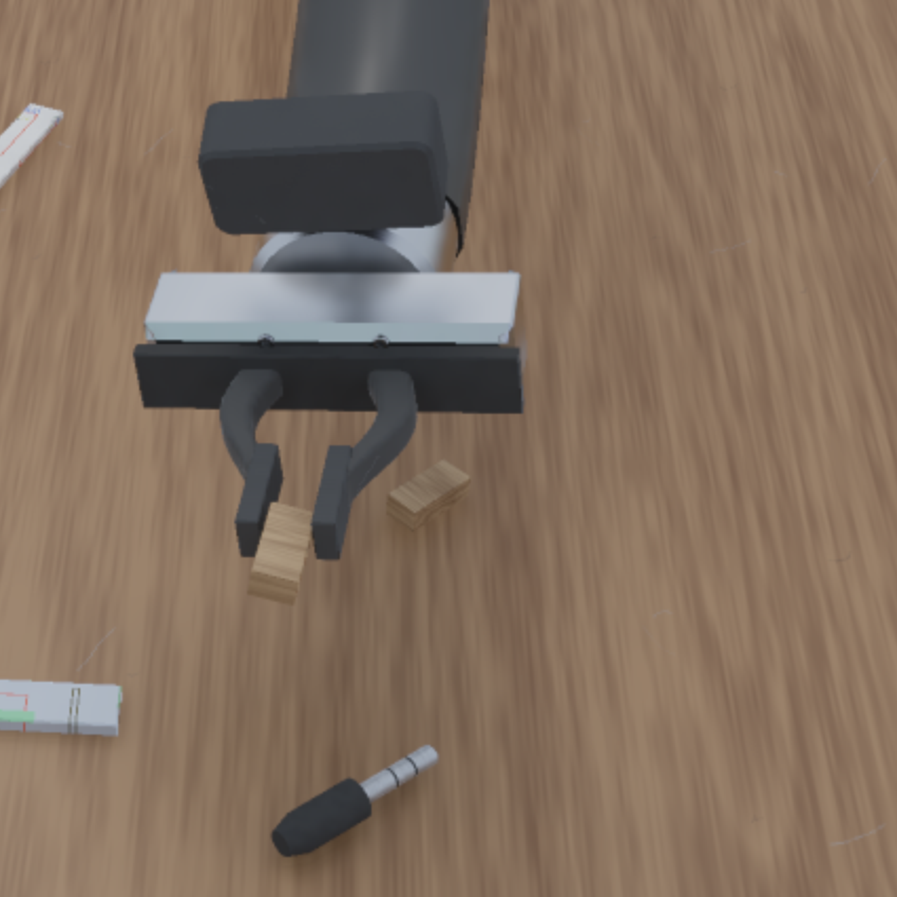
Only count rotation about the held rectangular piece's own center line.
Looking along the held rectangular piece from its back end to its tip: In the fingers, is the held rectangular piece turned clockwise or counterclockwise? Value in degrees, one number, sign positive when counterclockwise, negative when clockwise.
15

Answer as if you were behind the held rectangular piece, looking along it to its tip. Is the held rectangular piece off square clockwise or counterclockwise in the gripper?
counterclockwise

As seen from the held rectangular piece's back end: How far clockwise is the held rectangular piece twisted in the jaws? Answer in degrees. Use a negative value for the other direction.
-15
